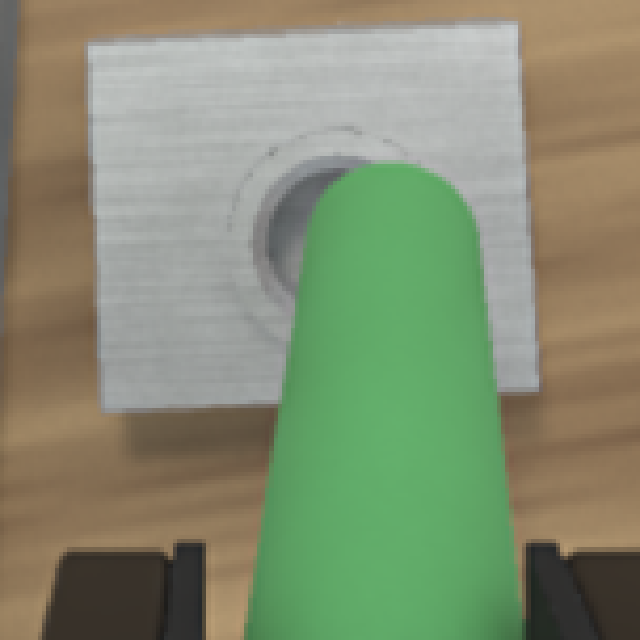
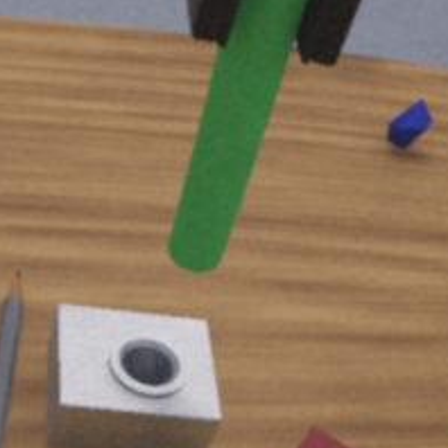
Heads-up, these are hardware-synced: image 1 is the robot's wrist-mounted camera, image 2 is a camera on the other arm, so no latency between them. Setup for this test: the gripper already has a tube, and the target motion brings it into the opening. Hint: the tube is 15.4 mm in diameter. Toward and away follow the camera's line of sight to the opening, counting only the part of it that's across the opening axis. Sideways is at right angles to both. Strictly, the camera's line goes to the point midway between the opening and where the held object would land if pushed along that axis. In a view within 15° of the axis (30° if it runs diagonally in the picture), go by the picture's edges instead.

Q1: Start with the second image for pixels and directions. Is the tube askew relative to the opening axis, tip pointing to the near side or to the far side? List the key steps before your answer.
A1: Tip at (195, 250)
50 mm back along its center line: (235, 116)
If it were straight, that would be at (247, 95)
The difference has a component of 20.4 px to the near side
At about 2.09 px/mm, that's 20.4 / 2.09 = 9.8 mm
Its rear end leans asin(9.8 / 50) = 11° that way, so its tip points to the far side
=> far side
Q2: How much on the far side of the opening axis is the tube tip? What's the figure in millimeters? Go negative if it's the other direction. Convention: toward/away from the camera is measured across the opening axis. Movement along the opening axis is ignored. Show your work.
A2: Tip at (195, 250), opening at (149, 362)
Gap along the axis ≈ 40.8 mm
Pushed straight in, it lands at (158, 350)
Its miss has a component of 13.8 px to the far side
Scale that way ≈ 2.41 px/mm
Offset = 13.8 / 2.41 = 5.7 mm
=> 5.7
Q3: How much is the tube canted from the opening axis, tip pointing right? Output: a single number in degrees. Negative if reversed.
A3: 1
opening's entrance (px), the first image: (339, 243)
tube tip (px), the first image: (392, 247)
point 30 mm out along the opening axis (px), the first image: (354, 287)
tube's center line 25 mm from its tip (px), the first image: (390, 352)
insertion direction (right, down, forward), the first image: [0.00, 0.09, 1.00]
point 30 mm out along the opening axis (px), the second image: (176, 289)
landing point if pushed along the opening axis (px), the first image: (365, 195)
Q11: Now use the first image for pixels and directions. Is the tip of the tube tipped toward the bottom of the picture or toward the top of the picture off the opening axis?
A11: up
